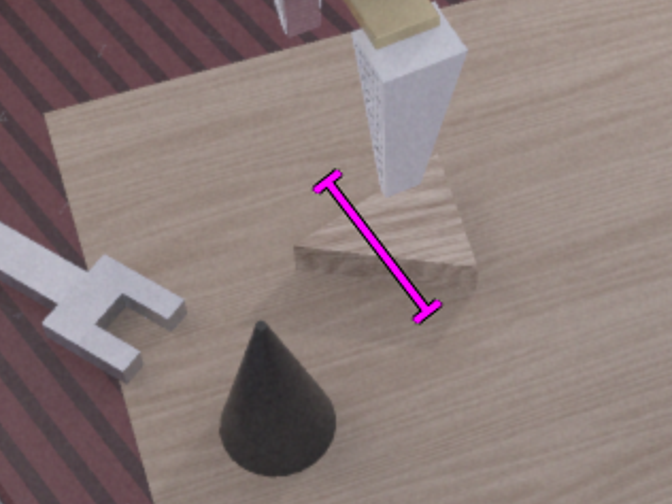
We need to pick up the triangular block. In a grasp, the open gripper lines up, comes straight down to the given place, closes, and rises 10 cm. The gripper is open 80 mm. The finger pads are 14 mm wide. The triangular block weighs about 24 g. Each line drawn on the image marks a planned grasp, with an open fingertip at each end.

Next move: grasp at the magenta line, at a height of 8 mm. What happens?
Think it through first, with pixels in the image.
Open fingertips: [327, 181] and [427, 311]
Way in: clear.
The fingers overlap it by 10 mm from their tips.
Width at the pads: 37 mm
Once gripped, the pads press on it about 25° from head-on.
Weight: about 24 g
Center of mass: [403, 233], 12 mm horizontally from the middle of where it's gripped
The pads can hold that.
Answer: It's held firmly, and lifts cleanly.
